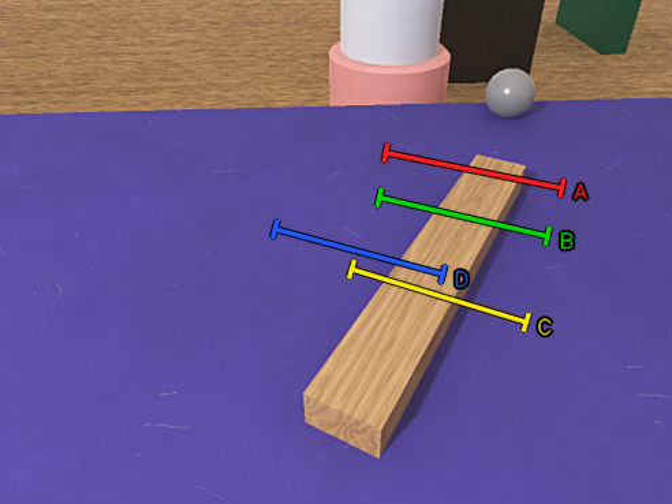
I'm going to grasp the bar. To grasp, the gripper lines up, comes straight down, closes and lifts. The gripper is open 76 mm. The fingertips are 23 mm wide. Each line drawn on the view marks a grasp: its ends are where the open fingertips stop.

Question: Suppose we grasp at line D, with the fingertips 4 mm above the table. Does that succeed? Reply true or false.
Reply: false
